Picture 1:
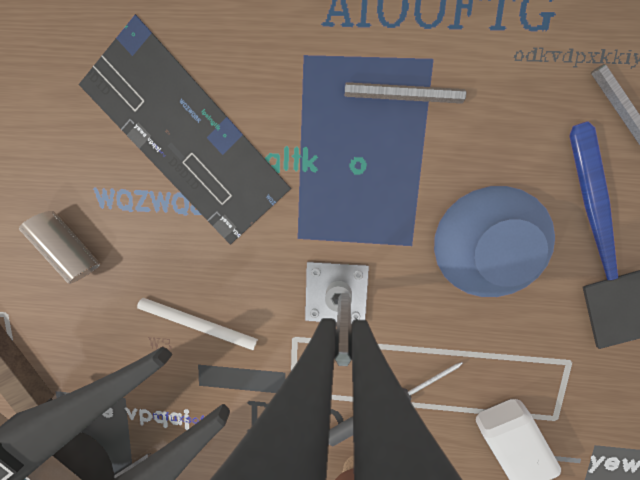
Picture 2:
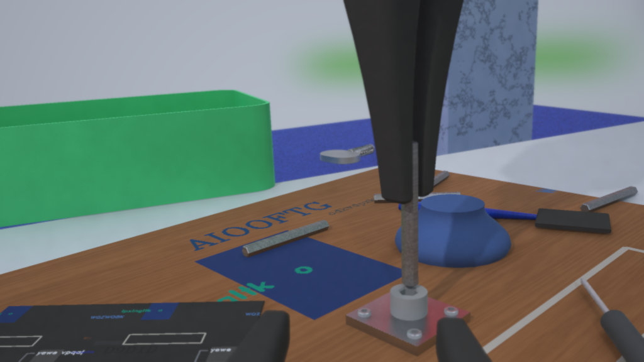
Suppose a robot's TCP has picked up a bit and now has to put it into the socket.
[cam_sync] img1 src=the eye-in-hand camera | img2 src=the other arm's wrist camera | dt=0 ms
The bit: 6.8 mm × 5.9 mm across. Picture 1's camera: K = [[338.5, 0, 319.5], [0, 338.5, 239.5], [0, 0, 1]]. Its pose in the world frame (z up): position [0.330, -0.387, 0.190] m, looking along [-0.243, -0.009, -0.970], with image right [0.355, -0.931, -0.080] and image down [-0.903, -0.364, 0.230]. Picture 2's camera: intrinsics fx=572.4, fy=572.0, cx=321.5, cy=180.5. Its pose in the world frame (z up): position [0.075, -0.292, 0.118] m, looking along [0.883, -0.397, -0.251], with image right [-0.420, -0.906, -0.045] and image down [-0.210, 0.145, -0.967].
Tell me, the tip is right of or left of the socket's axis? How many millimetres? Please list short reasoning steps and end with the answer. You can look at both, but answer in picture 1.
Tip at (344, 297), socket at (338, 299)
Gap along the axis ≈ 1.4 mm
Pushed straight in, it lands at (344, 296)
Its miss has a component of 6.0 px right
Scale that way ≈ 1.8 px/mm
Offset = 6.0 / 1.8 = 3.3 mm
Final answer: 3.3 mm right
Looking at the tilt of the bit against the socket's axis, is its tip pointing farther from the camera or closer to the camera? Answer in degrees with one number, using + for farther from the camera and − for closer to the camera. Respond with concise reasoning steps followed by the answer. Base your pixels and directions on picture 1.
Tip at (344, 297)
50 mm back along its center line: (343, 345)
If it were straight, that would be at (343, 345)
The difference has a component of 0.0 px farther from the camera
At about 2.2 px/mm, that's 0.0 / 2.2 = 0.0 mm
Its back end leans asin(0.0 / 50) = 0° that way
Final answer: 0
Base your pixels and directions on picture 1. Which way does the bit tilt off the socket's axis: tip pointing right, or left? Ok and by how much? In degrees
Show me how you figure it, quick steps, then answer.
Tip at (344, 297)
50 mm back along its center line: (343, 345)
If it were straight, that would be at (343, 345)
The difference has a component of 0.0 px left
At about 2.45 px/mm, that's 0.0 / 2.45 = 0.0 mm
Its back end leans asin(0.0 / 50) = 0° that way
Final answer: 0°
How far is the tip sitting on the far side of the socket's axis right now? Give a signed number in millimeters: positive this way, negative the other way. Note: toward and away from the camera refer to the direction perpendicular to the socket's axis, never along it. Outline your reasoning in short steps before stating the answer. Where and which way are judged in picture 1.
Picture 1: tip at (344, 297), socket at (338, 299)
Picture 2: tip at (410, 284), socket at (408, 291)
Let g be the gap along the axis, d the offset away from picture 1's camera, and s the offset to the right in picture 1
s ≈ 3.3 mm
In picture 1 it looks -1.2 mm out along the axis: 0.4 g + 0.92 d - 0.02 s = -1.2
In picture 2 it looks 2.9 mm out along the axis: 0.9 g - 0.26 d + 0.34 s = 2.9
Solving: g = 1.4 mm, d = -1.9 mm
Final answer: -1.9
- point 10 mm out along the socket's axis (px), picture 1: (338, 307)
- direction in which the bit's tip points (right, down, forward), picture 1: [0.08, -0.23, 0.97]
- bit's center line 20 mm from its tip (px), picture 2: (409, 238)
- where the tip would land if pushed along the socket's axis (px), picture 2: (410, 287)
